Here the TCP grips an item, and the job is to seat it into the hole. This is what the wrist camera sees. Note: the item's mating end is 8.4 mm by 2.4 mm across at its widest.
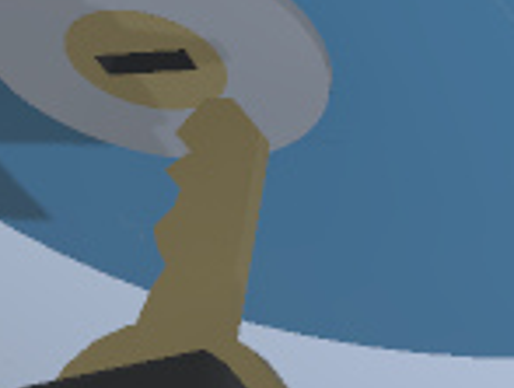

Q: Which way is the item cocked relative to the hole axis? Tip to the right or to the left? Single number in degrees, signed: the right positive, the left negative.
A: -4
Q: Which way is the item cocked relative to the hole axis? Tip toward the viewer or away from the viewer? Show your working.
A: If it were straight, the item would be seen about 59° from end-on
It's seen about 65° from end-on
Its back end leans 65 - 59 = 6° away from the viewer, so its tip points toward the viewer
Answer: Toward
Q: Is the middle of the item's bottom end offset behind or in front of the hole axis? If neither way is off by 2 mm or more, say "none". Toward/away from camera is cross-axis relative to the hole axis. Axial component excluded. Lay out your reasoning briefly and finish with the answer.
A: Tip at (223, 104), hole at (145, 62)
Gap along the axis ≈ 4.2 mm
Pushed straight in, it lands at (234, 62)
Its miss has a component of 24.1 px toward the viewer
Scale that way ≈ 6.5 px/mm
Offset = 24.1 / 6.5 = 3.7 mm
Answer: In front
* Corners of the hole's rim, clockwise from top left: (93, 55), (184, 48), (198, 69), (108, 75)
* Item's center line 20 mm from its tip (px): (182, 337)
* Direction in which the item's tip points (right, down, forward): [0.17, -0.96, 0.24]
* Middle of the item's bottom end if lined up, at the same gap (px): (134, 103)
